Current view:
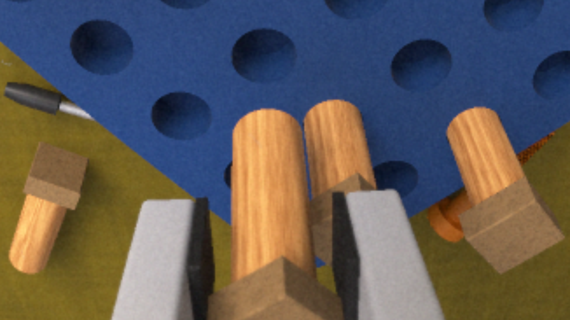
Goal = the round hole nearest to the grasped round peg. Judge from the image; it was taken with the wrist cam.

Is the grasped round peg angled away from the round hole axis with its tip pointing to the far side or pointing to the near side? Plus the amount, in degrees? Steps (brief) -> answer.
If it were straight, the grasped round peg would be seen about 40° from end-on
It's seen about 40° from end-on
Its tail end leans 40 - 40 = 0°
Final answer: 0°
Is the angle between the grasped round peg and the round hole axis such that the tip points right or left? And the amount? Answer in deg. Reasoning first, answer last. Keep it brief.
Tip at [267, 133]
50 mm back along its center line: [275, 298]
If it were straight, that would be at [275, 298]
The difference has a component of 0.0 px right
At about 5.2 px/mm, that's 0.0 / 5.2 = 0.0 mm
Its tail end leans asin(0.0 / 50) = 0° that way
Final answer: 0°
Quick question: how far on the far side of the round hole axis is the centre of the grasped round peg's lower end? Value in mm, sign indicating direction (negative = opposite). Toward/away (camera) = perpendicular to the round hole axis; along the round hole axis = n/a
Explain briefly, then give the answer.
Tip at [267, 133], round hole at [264, 56]
Gap along the axis ≈ 25.6 mm
Pushed straight in, it lands at [264, 74]
Its miss has a component of 18.2 px to the far side
Scale that way ≈ 3.04 px/mm
Offset = 18.2 / 3.04 = 6.0 mm
Final answer: 6.0
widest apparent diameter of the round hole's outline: 66 px
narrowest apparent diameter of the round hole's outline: 55 px
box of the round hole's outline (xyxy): [231, 28, 296, 83]
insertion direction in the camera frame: [-0.05, -0.59, 0.81]
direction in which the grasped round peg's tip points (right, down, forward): [-0.05, -0.59, 0.81]
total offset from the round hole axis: 6.0 mm
